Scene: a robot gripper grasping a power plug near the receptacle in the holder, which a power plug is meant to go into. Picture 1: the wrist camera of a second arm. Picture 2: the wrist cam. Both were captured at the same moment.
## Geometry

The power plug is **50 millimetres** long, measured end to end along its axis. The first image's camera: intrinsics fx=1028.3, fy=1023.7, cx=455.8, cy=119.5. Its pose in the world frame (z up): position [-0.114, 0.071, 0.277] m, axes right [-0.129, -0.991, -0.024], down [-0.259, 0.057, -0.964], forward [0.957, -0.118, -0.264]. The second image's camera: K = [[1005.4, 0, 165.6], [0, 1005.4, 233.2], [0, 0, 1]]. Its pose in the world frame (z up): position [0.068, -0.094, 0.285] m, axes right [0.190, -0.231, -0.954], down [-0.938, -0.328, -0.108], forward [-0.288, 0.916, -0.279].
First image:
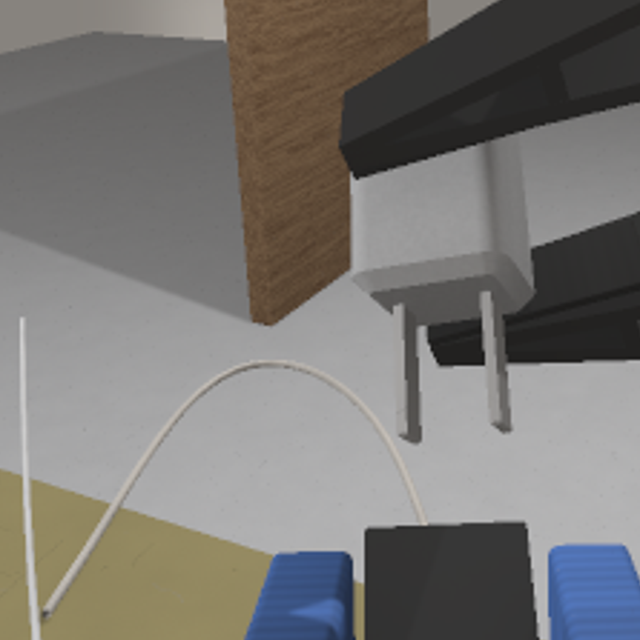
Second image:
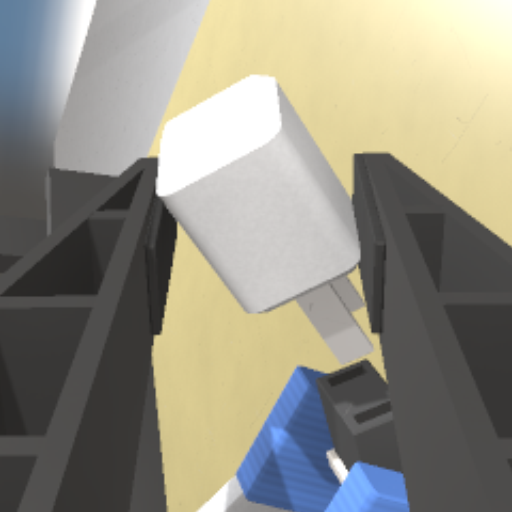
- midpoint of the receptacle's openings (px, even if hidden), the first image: (445,542)
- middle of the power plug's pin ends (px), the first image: (454,435)
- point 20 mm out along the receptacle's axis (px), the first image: (438,396)
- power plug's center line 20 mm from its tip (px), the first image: (446,291)
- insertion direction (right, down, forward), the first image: [0.05, 0.70, -0.71]
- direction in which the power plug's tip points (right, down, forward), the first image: [0.06, 0.88, -0.48]
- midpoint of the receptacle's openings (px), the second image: (360,393)
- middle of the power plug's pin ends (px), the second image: (353,333)
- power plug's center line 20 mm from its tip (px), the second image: (300,255)
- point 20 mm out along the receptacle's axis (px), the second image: (338,306)
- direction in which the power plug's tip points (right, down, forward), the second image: [0.54, 0.71, 0.44]
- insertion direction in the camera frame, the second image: [0.28, 0.85, 0.45]
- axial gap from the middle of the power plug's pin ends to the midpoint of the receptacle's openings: 14.8 mm
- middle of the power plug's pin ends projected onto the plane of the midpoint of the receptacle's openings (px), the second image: (369,397)
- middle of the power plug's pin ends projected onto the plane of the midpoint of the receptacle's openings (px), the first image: (461,545)
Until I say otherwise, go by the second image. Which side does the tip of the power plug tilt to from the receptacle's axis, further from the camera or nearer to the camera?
further
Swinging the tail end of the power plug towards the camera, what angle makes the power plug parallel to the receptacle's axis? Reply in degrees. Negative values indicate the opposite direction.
-4
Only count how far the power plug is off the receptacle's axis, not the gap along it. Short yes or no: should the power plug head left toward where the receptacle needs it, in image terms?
Yes
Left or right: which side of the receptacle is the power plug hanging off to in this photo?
right
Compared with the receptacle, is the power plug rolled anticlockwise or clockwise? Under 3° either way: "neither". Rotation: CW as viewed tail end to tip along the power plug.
clockwise
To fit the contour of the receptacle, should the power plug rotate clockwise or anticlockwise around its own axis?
anticlockwise
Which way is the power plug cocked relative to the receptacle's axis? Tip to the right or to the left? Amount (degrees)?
right, 16°
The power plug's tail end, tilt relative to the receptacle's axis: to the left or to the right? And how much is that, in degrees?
left, 16°
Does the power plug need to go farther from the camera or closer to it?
Farther from the camera, by 1.6 mm.
